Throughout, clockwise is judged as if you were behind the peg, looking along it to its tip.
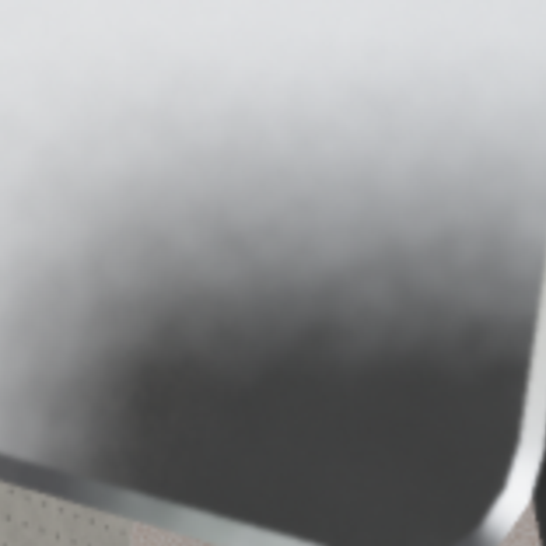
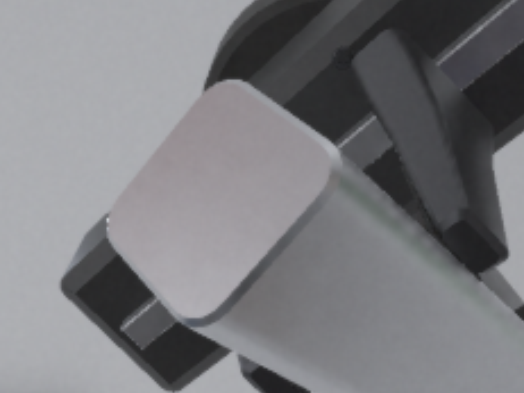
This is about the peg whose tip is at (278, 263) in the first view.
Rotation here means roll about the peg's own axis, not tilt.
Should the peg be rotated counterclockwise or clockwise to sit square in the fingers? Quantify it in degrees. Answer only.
counterclockwise, 13.9°
